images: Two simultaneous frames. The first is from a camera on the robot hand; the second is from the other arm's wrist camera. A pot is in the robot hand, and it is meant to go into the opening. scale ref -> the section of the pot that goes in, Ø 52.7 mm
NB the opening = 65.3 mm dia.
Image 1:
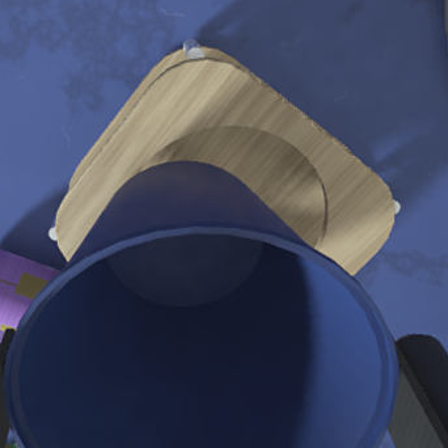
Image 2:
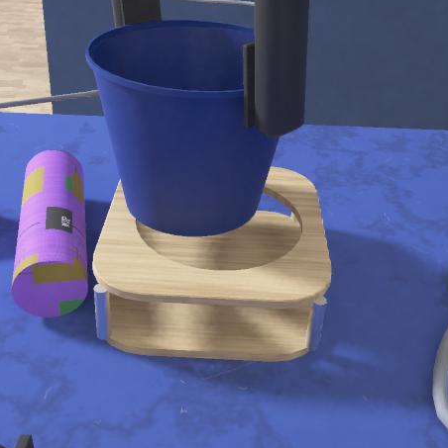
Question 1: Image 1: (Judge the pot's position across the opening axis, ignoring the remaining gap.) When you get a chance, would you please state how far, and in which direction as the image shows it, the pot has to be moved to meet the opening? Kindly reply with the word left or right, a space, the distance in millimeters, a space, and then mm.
right 14 mm
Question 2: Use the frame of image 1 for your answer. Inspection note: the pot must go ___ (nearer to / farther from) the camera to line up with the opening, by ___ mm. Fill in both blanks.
Nearer to, 1 mm
